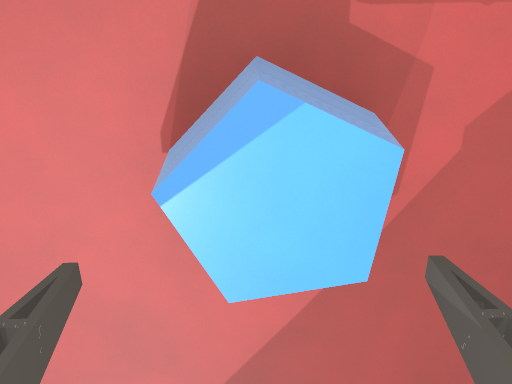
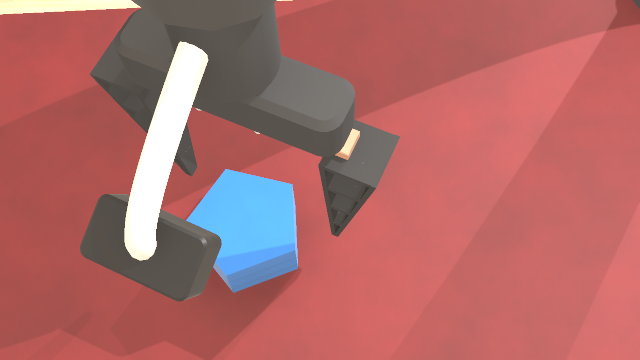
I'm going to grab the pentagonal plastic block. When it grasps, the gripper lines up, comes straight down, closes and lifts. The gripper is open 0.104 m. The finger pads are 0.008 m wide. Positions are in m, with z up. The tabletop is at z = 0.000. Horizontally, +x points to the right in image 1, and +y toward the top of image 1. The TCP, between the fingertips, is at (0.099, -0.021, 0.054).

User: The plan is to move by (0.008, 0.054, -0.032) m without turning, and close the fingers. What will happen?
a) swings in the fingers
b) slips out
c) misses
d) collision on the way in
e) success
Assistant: b
